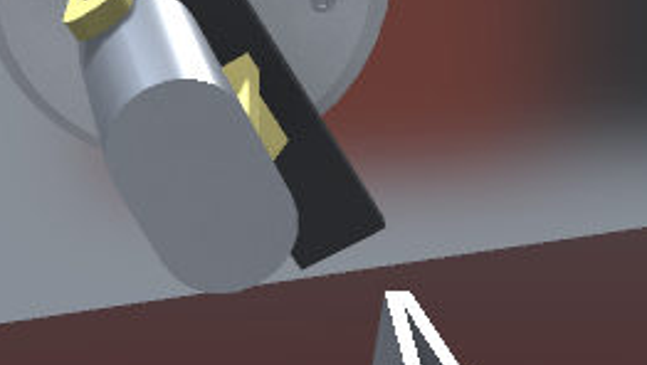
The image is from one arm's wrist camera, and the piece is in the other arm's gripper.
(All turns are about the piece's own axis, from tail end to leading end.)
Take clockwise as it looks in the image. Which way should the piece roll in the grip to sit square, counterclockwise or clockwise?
counterclockwise

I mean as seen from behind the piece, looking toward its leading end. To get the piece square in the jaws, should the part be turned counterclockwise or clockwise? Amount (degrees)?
clockwise, 4°

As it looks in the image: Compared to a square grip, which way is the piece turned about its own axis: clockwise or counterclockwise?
clockwise

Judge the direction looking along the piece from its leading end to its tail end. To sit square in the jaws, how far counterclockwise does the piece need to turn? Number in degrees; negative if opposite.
4
